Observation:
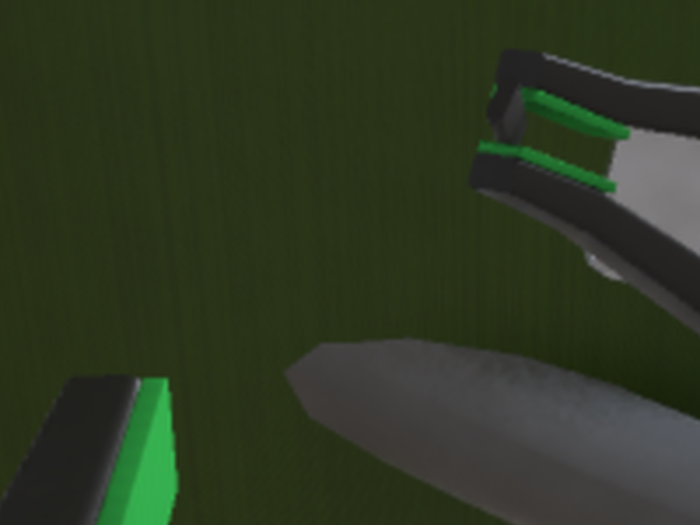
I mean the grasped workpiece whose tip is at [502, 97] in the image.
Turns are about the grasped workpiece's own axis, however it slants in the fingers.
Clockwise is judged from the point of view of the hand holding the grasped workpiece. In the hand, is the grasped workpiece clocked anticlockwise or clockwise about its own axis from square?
anticlockwise
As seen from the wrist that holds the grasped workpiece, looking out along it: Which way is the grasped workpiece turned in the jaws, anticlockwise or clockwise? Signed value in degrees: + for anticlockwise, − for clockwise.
11
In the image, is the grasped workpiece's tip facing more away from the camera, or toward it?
toward
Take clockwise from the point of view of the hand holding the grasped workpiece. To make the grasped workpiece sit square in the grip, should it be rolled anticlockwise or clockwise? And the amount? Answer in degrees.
clockwise, 11°
